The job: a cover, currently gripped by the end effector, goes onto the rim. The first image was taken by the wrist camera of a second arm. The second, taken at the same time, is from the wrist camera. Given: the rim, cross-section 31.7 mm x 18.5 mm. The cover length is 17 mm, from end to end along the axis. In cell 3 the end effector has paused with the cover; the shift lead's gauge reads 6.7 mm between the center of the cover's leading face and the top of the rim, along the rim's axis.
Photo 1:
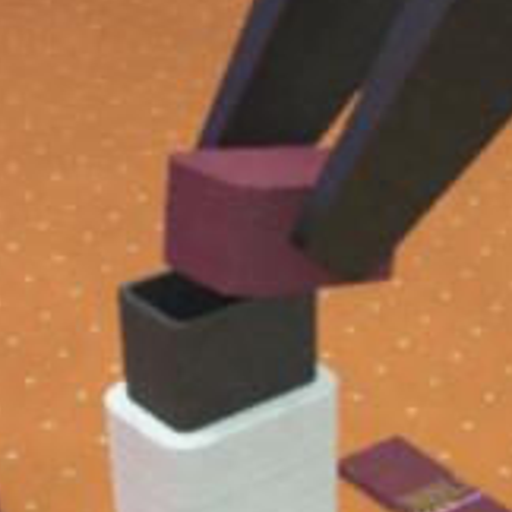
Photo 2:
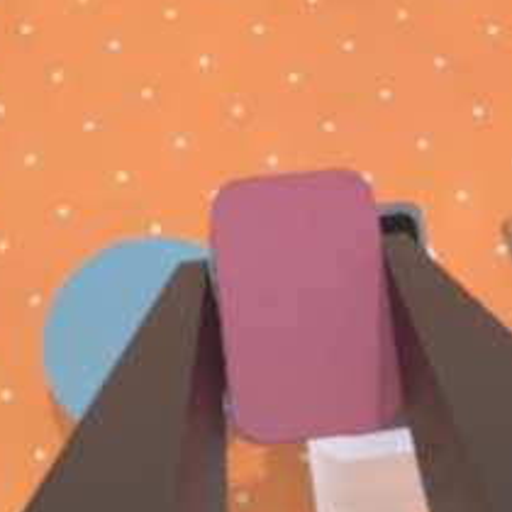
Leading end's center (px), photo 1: (279, 269)
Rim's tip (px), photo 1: (218, 282)
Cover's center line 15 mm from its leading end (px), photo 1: (288, 178)
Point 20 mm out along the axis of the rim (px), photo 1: (213, 171)
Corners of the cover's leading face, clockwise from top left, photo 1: (150, 258), (319, 242), (404, 279), (234, 300)
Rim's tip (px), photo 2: (377, 300)
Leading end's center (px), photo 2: (295, 318)
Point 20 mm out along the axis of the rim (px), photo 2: (381, 253)
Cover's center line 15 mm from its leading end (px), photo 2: (303, 304)
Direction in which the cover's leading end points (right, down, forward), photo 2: [-0.10, 0.17, 0.98]
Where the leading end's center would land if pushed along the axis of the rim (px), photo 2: (296, 331)
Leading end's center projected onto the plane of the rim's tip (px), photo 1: (280, 305)
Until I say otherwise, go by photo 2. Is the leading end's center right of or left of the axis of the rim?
Left
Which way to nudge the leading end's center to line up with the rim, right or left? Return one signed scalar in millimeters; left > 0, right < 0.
-12
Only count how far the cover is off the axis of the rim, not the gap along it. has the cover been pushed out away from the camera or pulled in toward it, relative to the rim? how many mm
pulled in toward the camera, 5 mm
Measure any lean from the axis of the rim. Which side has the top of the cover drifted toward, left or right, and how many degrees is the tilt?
Right, 6.4°
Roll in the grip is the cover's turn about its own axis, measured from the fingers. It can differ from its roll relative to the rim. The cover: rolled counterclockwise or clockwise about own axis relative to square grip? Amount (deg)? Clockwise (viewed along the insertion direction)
Clockwise, 0.5°
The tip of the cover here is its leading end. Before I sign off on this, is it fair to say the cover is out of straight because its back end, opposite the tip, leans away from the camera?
No
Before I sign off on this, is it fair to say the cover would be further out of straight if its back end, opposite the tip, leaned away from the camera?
No
